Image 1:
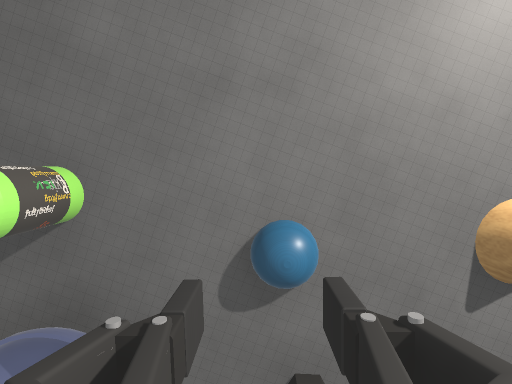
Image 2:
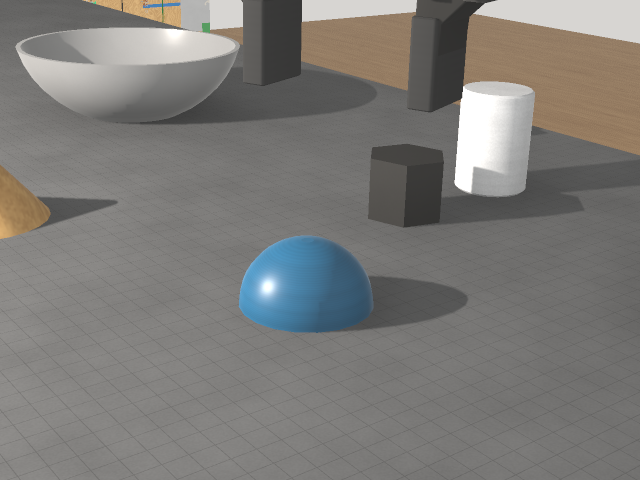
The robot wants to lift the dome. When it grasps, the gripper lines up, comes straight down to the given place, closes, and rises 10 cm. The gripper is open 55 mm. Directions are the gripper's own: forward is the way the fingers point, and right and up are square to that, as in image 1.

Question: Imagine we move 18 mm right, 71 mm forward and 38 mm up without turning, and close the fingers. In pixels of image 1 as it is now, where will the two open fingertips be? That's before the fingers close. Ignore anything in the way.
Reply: [247, 205] and [326, 203]

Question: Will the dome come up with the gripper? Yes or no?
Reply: No
